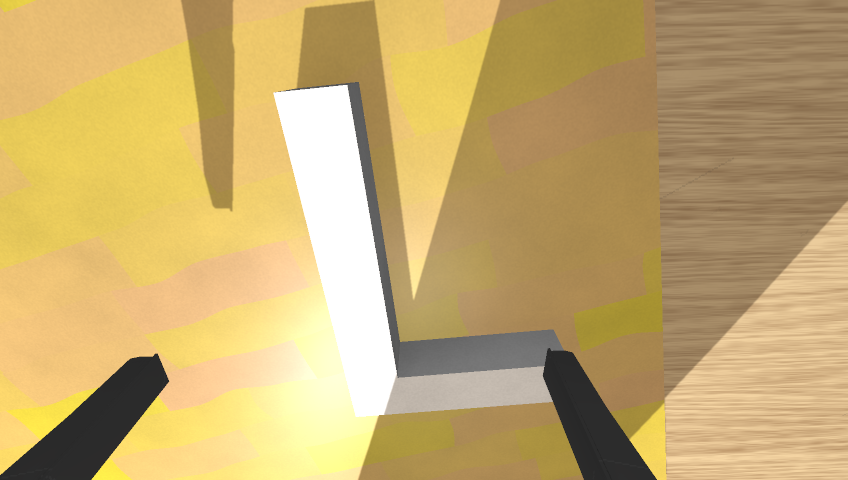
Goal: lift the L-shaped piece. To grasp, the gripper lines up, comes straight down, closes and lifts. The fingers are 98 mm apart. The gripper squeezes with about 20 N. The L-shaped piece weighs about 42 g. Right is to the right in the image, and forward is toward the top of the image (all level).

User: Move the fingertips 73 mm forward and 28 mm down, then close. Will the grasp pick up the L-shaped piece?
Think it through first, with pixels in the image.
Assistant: Open fingertips: (145, 50) and (552, 47)
Their height above the table: 6 mm
Way in: clear.
Between the pads: nothing. They close 3 mm to the side of it.
Answer: No.

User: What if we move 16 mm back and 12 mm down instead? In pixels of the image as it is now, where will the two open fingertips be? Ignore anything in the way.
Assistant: (204, 376) and (525, 371)

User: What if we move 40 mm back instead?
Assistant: (204, 465) and (527, 460)
